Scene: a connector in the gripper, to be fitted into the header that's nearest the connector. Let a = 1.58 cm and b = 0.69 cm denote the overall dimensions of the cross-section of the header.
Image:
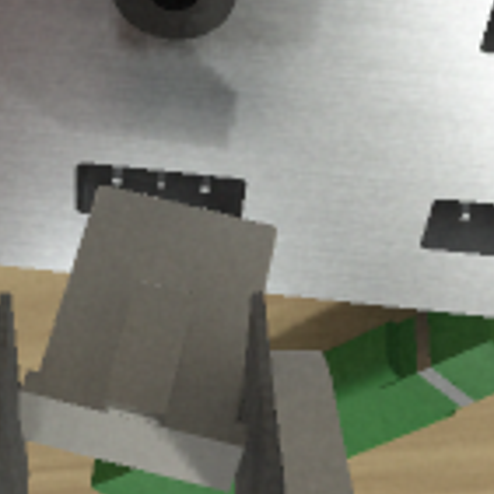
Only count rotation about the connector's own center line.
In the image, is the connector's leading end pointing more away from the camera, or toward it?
Away
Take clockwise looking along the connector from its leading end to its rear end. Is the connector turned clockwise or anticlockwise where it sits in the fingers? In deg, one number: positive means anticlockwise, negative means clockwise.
6.0
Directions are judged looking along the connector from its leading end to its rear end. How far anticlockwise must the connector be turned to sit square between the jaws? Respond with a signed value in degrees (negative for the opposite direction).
-6.0
